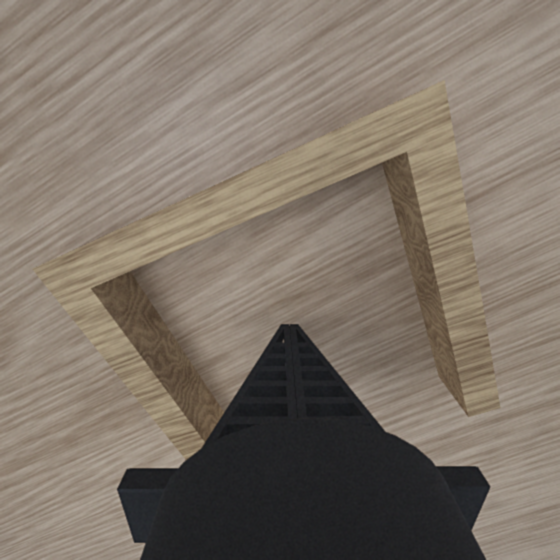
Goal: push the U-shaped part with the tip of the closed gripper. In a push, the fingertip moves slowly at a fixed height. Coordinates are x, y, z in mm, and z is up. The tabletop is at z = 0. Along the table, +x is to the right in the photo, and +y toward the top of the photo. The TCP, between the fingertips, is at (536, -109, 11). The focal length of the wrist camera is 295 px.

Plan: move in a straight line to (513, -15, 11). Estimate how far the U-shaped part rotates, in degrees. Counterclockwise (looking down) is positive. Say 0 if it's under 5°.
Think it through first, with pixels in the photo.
The push goes from (289, 329) to (236, 131).
In the photo, it goes mostly up.
The center of mass is at (276, 294).
The push's line passes through the center of mass.
Pushing up, through the center of mass, slides it with almost no turn.
Answer: 0

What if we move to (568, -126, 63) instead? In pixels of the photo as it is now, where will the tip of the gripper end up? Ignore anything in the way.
(375, 438)

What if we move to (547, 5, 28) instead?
(329, 57)

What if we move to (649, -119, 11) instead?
(495, 343)

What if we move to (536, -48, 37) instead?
(294, 224)
